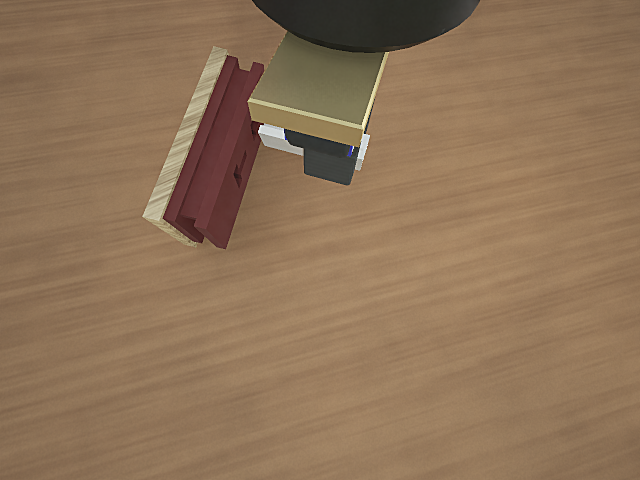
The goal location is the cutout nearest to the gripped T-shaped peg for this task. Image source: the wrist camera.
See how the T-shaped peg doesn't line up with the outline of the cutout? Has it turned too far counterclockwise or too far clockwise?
counterclockwise

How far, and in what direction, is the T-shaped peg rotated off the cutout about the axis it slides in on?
8.6 degrees counterclockwise

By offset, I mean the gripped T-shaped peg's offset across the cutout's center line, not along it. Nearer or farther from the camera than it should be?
nearer

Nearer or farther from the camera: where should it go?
farther

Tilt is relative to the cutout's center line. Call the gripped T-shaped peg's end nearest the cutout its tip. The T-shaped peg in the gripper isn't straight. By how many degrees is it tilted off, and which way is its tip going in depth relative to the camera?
7.2°, tip away from the camera

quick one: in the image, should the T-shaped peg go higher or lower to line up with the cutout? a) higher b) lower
a

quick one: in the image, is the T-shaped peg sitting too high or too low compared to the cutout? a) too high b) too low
b

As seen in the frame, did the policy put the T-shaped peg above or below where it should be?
Below
